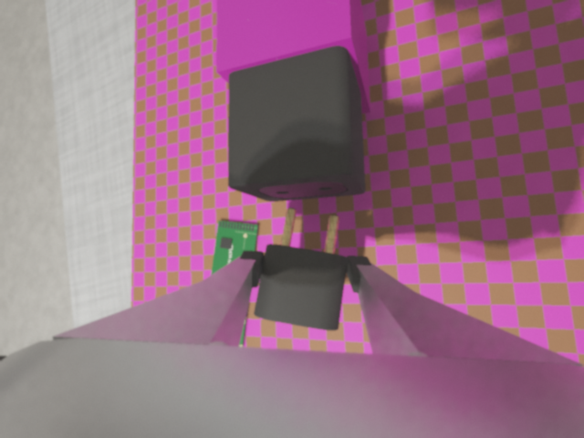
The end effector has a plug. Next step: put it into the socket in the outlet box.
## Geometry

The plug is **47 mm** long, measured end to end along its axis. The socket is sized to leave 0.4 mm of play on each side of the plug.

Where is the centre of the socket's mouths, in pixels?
[303, 190]

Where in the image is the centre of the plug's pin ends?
[313, 212]

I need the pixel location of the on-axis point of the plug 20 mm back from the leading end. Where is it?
[306, 257]

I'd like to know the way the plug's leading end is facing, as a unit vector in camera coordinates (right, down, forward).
[0.17, -0.97, 0.18]

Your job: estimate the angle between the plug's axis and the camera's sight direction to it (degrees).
78

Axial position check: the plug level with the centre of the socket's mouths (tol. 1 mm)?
No

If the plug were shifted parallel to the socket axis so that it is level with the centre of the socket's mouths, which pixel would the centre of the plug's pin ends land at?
[312, 193]

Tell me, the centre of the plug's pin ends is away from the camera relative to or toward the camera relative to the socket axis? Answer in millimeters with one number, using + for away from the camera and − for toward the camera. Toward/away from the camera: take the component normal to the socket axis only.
5.8

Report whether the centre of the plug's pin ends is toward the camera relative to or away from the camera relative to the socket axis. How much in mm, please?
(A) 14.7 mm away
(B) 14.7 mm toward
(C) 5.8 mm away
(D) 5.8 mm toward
C

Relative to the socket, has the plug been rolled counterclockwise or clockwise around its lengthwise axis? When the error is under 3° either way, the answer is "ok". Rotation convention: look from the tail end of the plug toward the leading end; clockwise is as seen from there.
Clockwise

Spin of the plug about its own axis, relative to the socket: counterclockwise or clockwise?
Clockwise

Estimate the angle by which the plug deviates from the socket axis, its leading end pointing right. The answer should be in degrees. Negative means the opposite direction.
11

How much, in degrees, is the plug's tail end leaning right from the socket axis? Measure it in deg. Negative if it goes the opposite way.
-11

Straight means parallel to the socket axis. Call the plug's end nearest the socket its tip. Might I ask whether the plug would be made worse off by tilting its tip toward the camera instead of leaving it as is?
No

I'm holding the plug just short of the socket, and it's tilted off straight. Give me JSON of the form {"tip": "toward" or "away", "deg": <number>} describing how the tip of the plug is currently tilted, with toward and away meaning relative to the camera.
{"tip": "away", "deg": 5}
